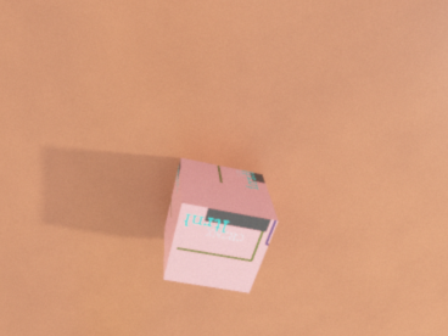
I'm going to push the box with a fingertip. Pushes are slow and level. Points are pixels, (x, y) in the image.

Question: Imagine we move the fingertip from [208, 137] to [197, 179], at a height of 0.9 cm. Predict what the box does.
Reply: It slides, and turns counterclockwise by about 15° (seen from above).

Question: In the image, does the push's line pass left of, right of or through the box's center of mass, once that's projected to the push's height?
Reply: Left of it
